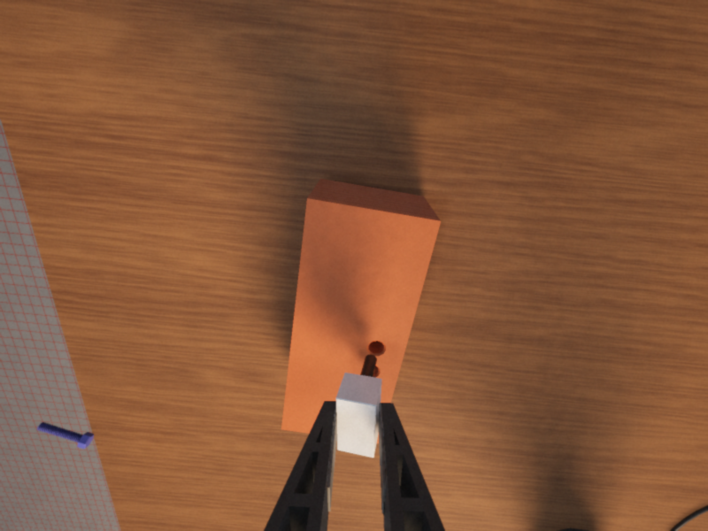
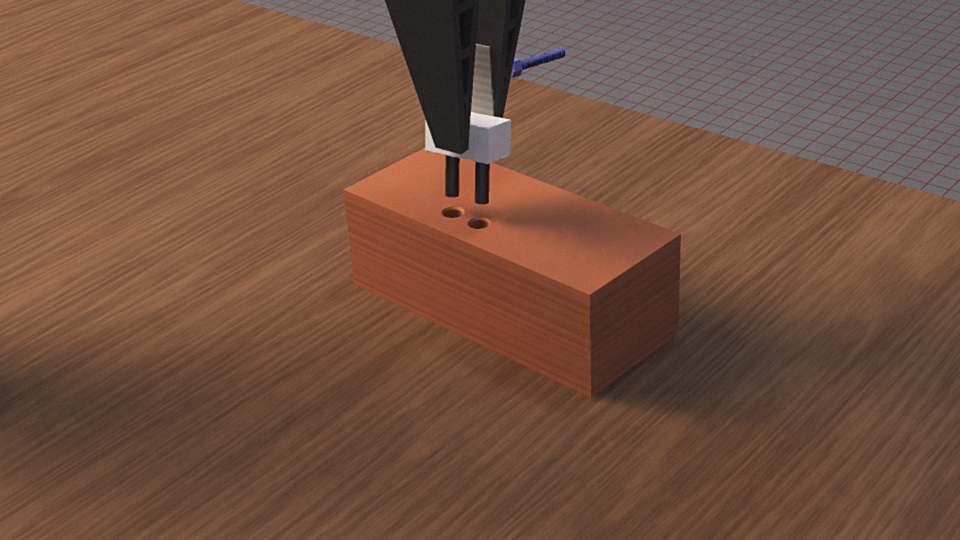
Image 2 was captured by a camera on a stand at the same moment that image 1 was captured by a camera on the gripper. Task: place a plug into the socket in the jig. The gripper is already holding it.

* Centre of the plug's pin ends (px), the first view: (370, 370)
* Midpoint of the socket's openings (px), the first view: (373, 360)
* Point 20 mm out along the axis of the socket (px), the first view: (374, 395)
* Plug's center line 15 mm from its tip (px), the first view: (363, 399)
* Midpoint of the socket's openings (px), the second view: (465, 217)
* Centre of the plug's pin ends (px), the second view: (466, 198)
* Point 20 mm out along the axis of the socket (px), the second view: (462, 164)
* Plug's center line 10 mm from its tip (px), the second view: (467, 169)
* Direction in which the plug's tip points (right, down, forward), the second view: [-0.02, 0.94, 0.35]
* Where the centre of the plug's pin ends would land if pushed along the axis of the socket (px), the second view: (467, 215)
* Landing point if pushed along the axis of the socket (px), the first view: (370, 360)
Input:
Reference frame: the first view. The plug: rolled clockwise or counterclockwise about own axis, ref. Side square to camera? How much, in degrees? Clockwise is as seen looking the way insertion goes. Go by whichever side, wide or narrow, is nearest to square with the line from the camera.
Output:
9 degrees counterclockwise
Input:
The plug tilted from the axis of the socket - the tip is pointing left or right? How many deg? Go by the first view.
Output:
11 degrees right
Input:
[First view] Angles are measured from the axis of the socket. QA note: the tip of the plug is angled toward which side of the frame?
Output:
Right
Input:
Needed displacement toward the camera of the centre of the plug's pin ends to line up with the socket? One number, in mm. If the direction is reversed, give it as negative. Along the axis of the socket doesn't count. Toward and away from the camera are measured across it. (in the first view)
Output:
0.0
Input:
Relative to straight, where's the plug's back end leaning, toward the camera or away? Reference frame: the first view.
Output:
It's leaning away from the camera.
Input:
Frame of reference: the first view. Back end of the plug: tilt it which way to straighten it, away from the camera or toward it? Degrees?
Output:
Toward the camera, 2°
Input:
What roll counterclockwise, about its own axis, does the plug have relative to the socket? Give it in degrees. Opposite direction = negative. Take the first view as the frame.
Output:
9
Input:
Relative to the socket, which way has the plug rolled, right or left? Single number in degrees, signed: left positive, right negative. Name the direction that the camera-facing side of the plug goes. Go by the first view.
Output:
9
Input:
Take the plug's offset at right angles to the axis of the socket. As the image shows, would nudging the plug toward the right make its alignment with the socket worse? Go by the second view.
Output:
Yes
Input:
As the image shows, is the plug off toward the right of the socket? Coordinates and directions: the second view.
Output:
Yes
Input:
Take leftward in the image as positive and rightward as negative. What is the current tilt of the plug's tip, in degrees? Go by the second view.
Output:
4°
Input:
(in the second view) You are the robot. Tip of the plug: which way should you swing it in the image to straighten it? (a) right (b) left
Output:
a
